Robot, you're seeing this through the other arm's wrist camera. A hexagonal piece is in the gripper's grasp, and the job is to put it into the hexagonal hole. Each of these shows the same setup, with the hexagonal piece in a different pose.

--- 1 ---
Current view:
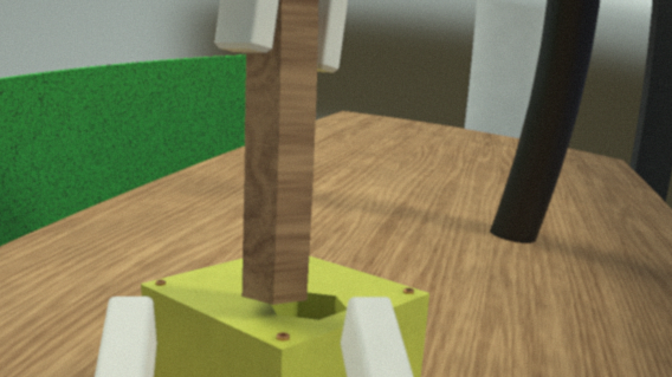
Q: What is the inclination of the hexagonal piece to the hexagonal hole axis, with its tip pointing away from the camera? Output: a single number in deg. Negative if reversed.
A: -1
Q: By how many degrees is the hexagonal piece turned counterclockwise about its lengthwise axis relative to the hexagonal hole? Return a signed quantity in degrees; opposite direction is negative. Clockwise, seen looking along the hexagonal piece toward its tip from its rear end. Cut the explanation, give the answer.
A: -15

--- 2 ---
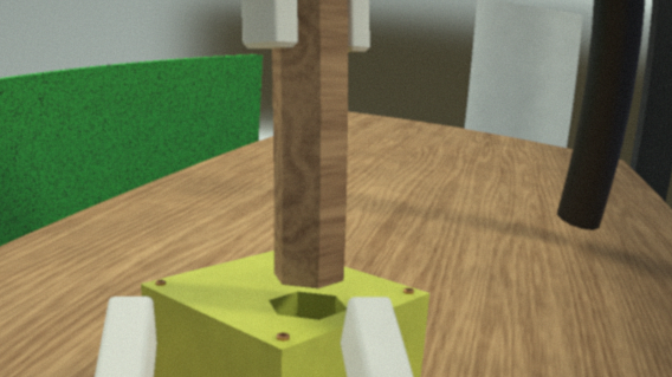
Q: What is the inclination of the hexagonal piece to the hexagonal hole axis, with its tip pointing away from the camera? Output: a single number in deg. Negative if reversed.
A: 0
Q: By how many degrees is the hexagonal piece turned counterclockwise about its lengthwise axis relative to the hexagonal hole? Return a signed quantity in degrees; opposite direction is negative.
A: 0
